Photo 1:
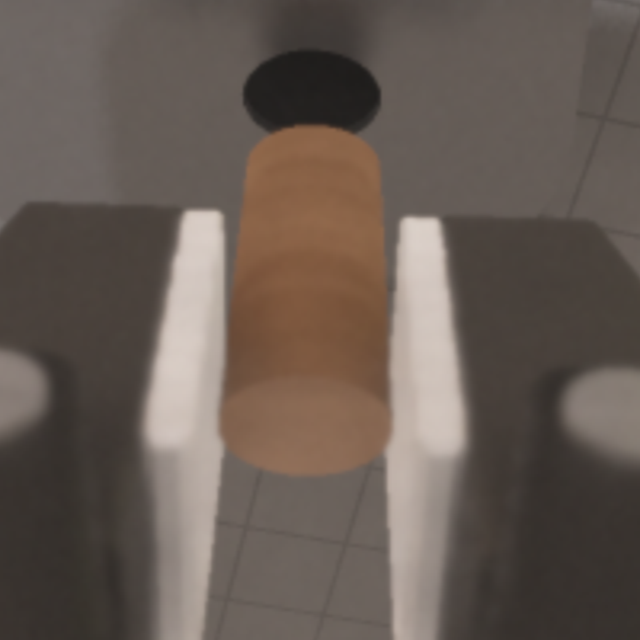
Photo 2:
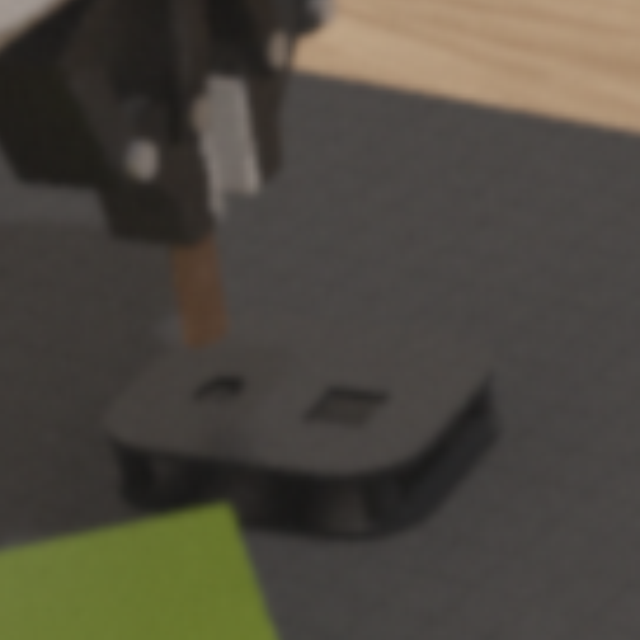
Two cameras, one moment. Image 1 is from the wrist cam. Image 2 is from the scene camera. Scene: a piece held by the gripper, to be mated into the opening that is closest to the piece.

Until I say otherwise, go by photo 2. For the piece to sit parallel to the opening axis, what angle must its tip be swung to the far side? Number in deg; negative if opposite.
0.0
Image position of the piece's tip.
(206, 334)
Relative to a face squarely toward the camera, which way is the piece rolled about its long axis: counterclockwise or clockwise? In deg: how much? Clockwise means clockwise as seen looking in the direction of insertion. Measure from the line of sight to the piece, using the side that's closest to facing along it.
Unclear from this view: somewhere between 39.0° clockwise and 1.0° clockwise. A closer look or another angle would help.
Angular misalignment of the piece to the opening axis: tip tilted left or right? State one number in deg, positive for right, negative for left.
-0.3
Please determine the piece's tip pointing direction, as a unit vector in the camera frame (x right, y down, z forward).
[0.10, 0.83, 0.54]
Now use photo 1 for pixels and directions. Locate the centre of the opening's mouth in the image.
(311, 97)
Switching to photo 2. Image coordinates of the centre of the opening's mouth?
(219, 390)
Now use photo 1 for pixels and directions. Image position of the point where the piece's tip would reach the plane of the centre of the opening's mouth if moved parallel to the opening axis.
(315, 103)
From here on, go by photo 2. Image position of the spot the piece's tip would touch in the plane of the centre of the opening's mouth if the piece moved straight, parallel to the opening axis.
(216, 390)
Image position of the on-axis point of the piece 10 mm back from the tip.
(195, 270)
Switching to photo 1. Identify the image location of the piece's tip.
(313, 167)
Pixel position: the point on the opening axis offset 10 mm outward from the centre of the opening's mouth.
(309, 168)
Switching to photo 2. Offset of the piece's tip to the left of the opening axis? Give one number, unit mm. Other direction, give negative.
0
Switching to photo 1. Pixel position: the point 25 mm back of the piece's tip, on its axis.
(305, 424)
